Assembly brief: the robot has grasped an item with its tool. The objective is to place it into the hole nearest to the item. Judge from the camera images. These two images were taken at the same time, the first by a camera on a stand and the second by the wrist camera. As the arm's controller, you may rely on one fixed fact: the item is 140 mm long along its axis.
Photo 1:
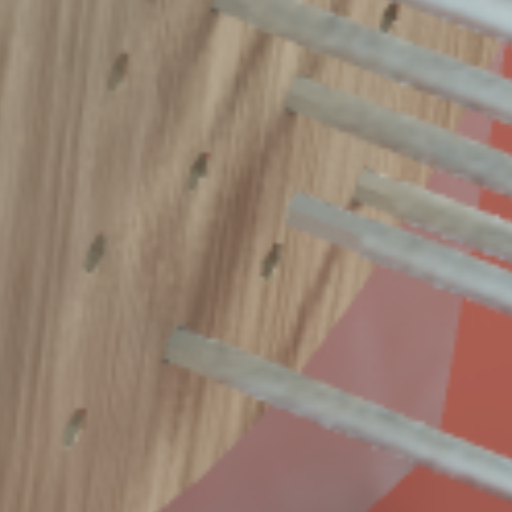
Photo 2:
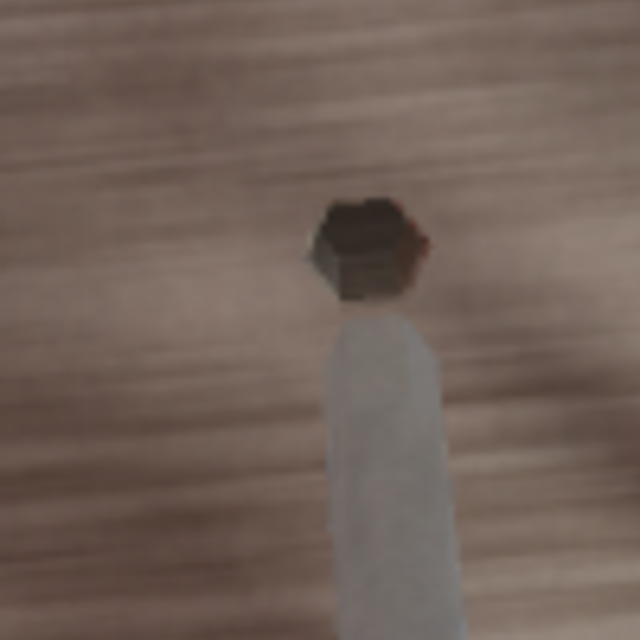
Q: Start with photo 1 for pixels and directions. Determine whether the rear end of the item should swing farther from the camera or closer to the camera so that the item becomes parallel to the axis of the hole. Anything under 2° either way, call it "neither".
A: neither

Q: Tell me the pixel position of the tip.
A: (292, 208)

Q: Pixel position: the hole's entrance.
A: (198, 172)

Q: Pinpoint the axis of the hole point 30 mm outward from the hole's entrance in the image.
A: (428, 263)

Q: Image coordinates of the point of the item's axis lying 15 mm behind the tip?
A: (408, 253)

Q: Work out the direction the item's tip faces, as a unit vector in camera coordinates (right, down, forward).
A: [-0.82, -0.38, 0.43]

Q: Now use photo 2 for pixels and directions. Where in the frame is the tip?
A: (378, 361)

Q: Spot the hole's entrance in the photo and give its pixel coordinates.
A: (366, 252)

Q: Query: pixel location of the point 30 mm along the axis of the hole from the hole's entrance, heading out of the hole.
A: (389, 537)

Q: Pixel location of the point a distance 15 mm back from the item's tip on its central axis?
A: (391, 510)

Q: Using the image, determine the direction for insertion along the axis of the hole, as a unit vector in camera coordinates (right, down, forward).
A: [-0.06, -0.53, 0.85]

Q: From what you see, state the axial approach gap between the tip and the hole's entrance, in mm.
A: 12

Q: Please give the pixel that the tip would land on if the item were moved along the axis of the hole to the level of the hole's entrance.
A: (369, 252)

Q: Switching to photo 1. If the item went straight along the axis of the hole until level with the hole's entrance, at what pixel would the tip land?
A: (198, 171)

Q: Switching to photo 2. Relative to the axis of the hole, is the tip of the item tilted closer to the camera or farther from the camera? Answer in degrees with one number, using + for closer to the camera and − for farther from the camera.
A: 0.2
